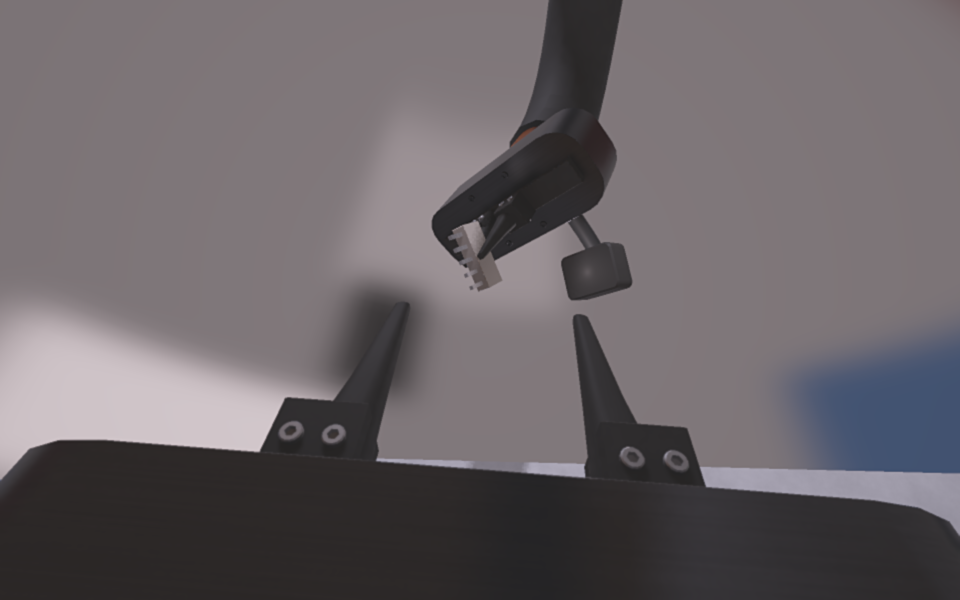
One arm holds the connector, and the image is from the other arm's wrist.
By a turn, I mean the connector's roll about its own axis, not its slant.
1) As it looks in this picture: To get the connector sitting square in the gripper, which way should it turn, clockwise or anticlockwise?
anticlockwise

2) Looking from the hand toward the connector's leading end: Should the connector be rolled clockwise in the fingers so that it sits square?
yes

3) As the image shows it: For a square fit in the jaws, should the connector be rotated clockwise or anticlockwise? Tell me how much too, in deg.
anticlockwise, 4.6°
